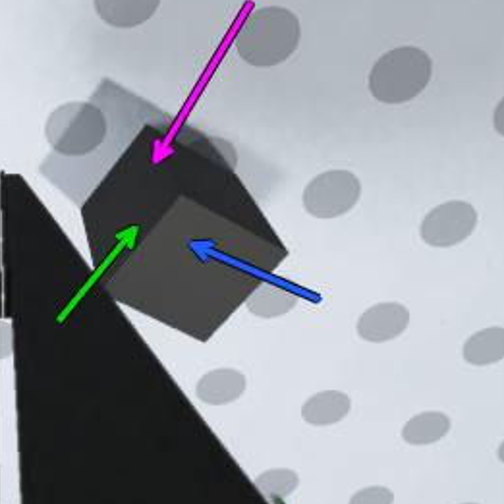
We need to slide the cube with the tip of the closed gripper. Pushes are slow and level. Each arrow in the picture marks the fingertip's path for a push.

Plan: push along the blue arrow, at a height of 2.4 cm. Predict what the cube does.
It slides along with almost no turn.
